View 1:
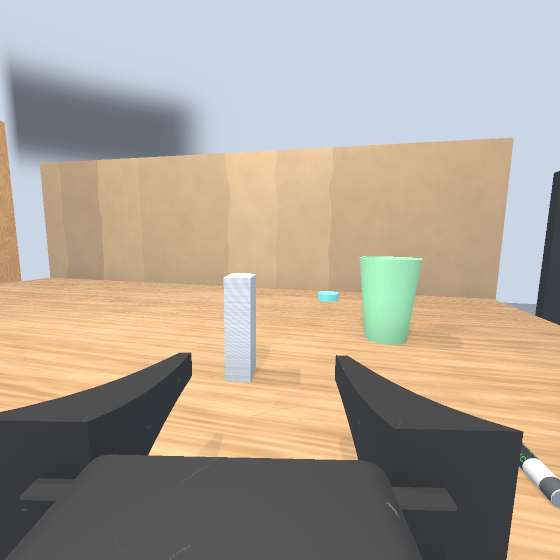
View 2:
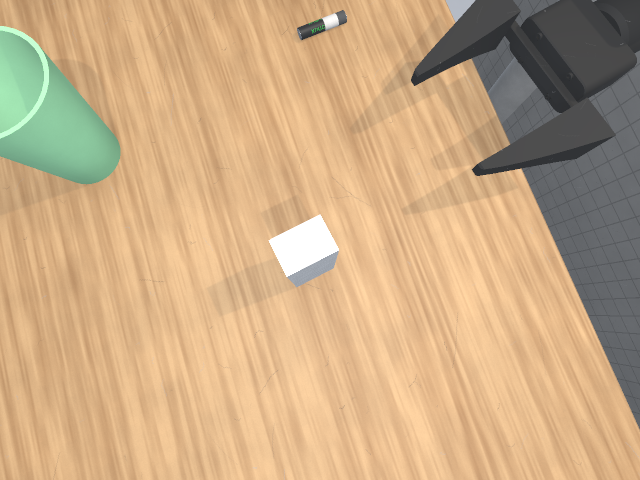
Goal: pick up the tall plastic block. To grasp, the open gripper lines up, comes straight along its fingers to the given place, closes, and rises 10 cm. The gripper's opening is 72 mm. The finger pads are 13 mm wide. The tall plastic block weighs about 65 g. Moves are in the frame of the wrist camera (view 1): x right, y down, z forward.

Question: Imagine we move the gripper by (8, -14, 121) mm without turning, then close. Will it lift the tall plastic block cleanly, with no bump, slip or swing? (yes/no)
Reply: no

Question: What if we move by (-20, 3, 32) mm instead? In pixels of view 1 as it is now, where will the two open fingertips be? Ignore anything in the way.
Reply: (174, 353) and (292, 356)

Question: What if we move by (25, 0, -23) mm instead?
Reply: (234, 379) and (404, 382)
